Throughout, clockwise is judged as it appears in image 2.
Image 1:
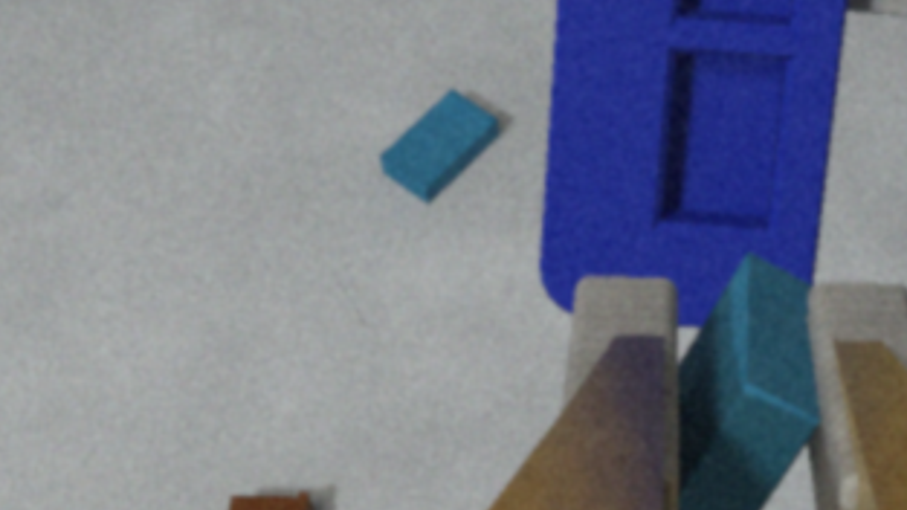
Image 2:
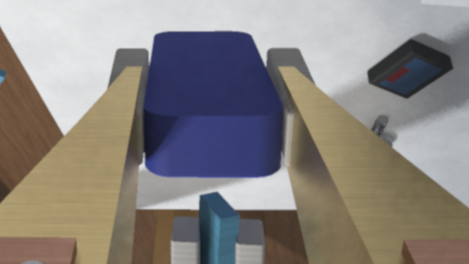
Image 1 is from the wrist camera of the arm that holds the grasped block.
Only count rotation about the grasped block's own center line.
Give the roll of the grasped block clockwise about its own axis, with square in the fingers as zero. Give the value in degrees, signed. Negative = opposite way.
-28
